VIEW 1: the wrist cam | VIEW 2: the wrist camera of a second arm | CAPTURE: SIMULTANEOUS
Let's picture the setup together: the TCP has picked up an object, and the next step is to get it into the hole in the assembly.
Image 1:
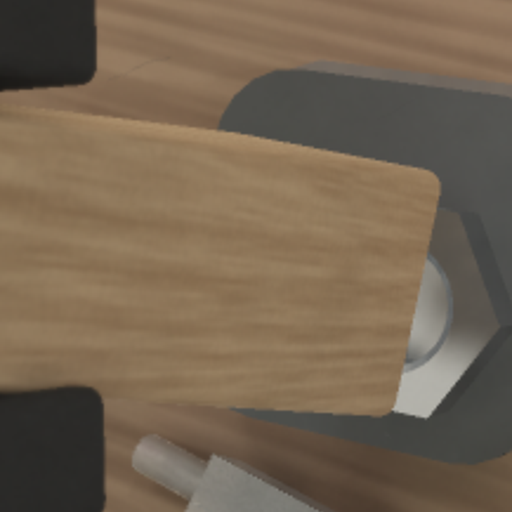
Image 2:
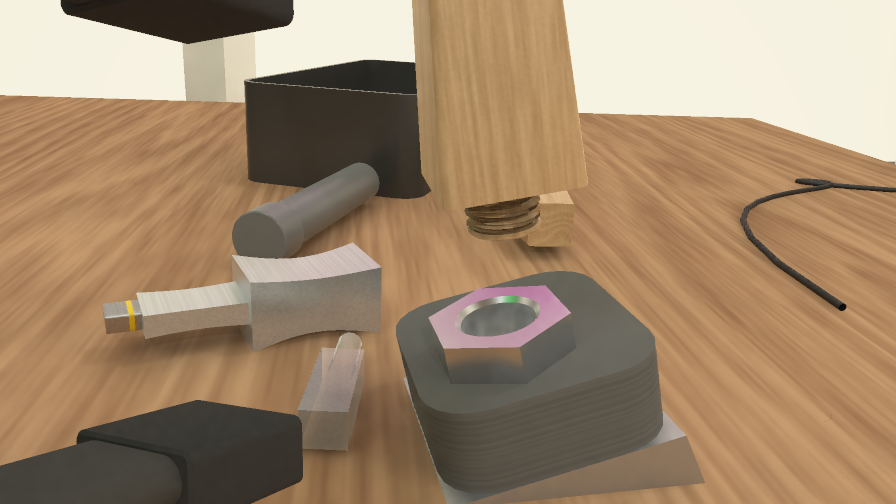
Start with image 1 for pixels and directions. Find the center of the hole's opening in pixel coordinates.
(387, 306)

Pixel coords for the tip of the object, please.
(336, 274)

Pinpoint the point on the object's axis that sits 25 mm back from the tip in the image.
(254, 267)

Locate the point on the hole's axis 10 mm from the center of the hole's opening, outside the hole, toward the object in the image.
(358, 309)

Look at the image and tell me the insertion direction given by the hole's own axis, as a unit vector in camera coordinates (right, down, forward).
[0.37, -0.05, 0.93]

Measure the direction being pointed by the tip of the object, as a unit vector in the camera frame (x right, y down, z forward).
[0.32, 0.01, 0.95]

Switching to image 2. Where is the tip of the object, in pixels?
(504, 227)

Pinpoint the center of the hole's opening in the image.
(497, 315)

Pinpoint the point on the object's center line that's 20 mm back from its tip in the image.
(495, 134)

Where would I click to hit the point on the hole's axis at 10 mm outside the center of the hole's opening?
(489, 273)

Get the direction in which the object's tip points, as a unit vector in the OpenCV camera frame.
[0.12, 0.91, 0.40]

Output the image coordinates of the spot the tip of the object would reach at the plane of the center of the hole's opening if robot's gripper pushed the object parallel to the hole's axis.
(518, 309)

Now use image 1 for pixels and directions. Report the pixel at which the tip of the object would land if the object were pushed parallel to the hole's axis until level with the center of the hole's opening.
(394, 271)

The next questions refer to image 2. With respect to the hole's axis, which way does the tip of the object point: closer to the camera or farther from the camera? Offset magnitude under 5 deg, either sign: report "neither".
neither

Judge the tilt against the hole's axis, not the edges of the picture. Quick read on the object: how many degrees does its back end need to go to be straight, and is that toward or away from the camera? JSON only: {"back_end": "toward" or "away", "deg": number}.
{"back_end": "away", "deg": 2}

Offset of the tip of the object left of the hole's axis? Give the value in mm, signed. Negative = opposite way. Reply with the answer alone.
-4.8

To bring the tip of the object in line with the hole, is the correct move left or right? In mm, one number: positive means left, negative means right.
4.8

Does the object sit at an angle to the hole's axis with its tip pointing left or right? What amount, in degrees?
4 deg left

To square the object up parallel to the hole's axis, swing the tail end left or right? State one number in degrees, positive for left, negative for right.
4

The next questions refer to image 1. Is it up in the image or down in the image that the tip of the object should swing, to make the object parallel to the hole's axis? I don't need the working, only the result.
up

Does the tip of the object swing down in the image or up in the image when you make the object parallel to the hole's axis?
up

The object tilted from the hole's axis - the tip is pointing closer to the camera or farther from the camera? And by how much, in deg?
3 deg farther

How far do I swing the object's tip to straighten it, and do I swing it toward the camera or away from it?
3°, toward the camera
